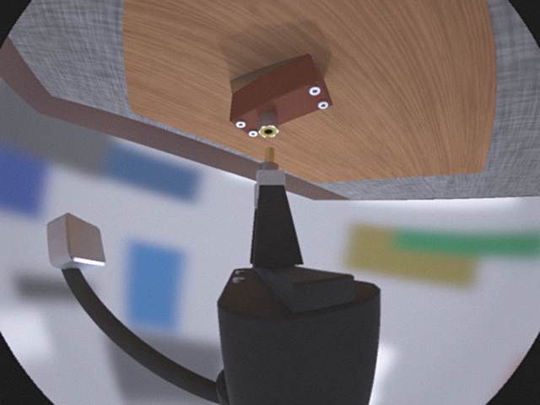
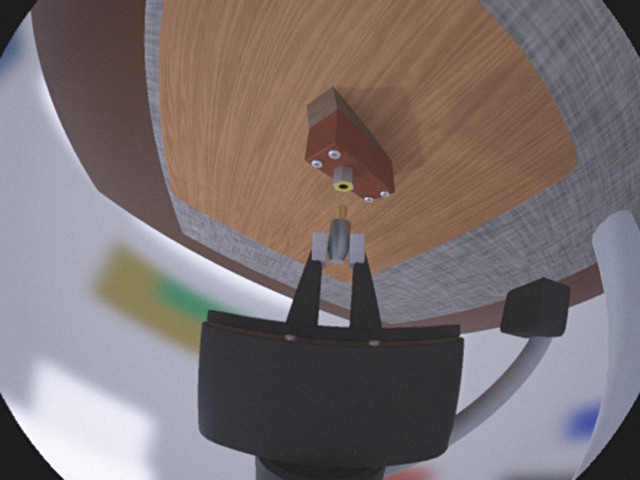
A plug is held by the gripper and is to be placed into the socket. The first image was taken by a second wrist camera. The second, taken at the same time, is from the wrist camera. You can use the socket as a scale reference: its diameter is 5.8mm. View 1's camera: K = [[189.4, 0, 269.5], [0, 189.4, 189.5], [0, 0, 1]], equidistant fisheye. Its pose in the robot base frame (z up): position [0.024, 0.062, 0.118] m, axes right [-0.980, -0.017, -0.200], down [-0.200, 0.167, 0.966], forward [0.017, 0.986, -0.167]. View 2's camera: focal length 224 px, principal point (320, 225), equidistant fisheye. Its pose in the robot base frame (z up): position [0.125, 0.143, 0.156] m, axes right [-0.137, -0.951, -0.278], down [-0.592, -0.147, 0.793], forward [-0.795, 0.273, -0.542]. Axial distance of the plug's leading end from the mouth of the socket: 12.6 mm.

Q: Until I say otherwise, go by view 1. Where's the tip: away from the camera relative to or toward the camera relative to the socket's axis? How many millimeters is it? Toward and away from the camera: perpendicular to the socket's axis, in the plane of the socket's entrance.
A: 0.1 mm away
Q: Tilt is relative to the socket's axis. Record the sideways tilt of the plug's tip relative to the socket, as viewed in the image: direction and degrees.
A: Right, 6°
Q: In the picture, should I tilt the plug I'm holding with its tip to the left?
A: Yes
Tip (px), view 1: (270, 148)
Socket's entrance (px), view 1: (268, 131)
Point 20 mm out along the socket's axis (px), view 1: (269, 159)
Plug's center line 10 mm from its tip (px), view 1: (269, 164)
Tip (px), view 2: (342, 206)
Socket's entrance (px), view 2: (343, 186)
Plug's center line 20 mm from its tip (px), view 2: (339, 238)
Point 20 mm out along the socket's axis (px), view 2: (342, 217)
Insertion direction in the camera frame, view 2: [0.08, -0.92, 0.37]
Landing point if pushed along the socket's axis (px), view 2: (343, 187)
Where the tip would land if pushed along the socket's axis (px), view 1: (269, 131)
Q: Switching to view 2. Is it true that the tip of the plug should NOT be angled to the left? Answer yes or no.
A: no
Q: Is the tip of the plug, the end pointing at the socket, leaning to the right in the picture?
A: Yes
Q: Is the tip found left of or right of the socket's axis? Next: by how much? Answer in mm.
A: 0.0 mm
